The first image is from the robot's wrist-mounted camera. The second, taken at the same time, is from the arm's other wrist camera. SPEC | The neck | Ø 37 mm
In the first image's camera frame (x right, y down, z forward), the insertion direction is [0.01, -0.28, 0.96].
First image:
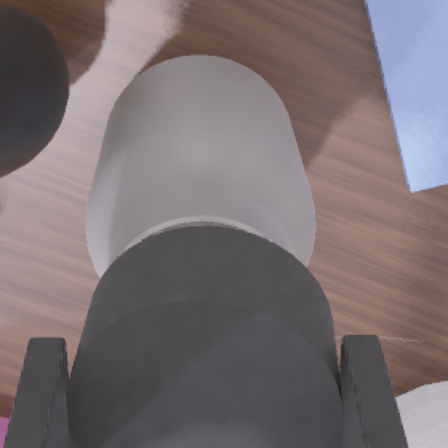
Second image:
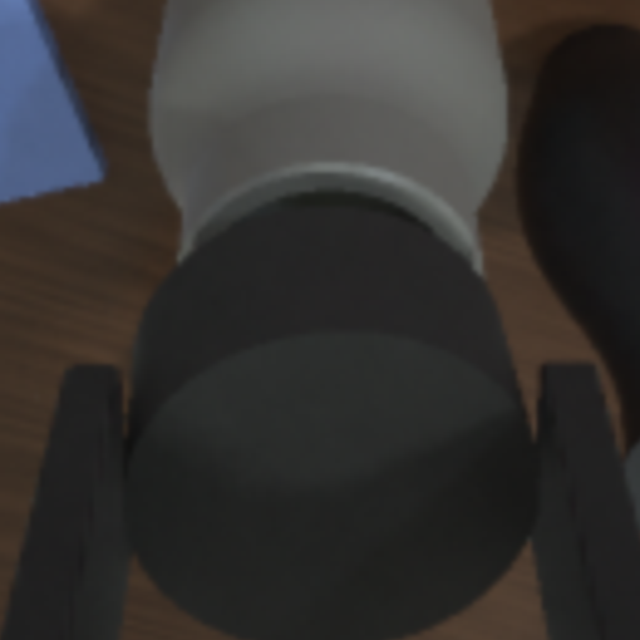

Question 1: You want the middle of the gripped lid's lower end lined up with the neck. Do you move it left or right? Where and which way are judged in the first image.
left
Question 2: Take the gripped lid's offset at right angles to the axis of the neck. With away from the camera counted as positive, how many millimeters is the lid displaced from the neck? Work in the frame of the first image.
-1.5 mm
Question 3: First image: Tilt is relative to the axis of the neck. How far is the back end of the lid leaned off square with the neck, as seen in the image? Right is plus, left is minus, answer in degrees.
-4°
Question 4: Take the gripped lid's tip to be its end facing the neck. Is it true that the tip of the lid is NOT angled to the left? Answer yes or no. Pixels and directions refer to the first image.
yes
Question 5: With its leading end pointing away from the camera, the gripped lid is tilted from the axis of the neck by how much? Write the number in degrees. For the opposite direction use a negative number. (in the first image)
-5
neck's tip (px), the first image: [202, 309]
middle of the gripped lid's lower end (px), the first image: [209, 331]
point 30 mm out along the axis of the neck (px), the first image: [204, 411]
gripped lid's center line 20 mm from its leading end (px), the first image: [203, 411]
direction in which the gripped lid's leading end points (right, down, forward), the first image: [0.08, -0.36, 0.93]
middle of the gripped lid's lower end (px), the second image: [319, 361]
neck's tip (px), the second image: [329, 290]
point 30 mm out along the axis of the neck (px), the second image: [331, 494]
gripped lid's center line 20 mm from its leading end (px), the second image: [332, 491]
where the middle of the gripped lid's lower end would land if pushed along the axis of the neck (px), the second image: [319, 300]
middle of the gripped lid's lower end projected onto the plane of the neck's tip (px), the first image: [208, 301]
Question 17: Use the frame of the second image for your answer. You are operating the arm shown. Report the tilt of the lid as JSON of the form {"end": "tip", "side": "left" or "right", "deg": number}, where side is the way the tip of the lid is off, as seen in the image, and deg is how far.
{"end": "tip", "side": "left", "deg": 4}
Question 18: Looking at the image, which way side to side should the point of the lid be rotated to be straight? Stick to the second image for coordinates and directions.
Right
